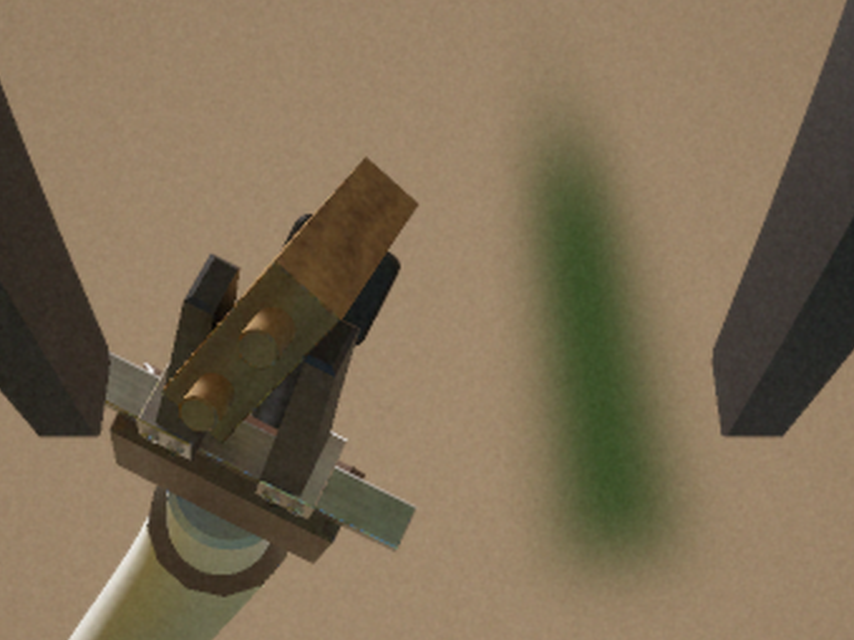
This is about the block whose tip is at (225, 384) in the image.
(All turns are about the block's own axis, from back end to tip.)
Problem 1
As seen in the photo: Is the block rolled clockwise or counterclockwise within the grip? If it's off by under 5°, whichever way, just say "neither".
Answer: Clockwise

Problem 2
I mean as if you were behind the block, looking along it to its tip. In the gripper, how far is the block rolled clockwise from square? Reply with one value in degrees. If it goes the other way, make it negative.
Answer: -15.6

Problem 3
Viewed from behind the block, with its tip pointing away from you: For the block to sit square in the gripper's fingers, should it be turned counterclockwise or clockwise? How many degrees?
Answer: Clockwise, 15.6°

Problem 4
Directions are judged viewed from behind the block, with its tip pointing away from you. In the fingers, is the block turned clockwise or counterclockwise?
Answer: Counterclockwise
